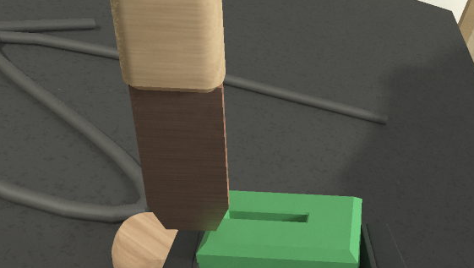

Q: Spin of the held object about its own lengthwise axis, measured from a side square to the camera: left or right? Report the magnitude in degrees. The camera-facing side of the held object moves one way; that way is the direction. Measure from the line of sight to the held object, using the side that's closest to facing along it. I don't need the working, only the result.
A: Left, 15 degrees
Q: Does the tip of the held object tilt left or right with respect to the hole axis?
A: Left
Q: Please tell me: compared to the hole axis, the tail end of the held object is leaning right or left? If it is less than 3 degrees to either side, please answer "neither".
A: neither
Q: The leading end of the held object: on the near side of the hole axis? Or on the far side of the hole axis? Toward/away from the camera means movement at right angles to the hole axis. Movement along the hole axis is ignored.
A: Near side
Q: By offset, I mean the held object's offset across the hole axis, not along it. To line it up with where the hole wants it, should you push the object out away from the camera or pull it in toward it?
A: Push out
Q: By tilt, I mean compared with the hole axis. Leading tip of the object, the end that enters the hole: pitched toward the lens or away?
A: Away
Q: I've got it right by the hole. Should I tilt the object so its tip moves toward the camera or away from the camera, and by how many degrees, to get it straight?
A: Tip toward the camera, 5°
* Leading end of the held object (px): (191, 228)
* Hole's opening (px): (266, 215)
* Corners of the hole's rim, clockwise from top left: (228, 209), (307, 213), (306, 221), (225, 217)
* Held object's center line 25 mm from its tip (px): (182, 146)
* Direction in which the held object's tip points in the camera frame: [-0.06, 0.83, 0.56]
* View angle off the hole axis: 53 degrees
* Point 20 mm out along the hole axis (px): (263, 148)
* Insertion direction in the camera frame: [-0.01, 0.87, 0.49]
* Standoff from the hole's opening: 1 mm
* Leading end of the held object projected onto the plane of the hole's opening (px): (191, 231)
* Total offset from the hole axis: 19 mm
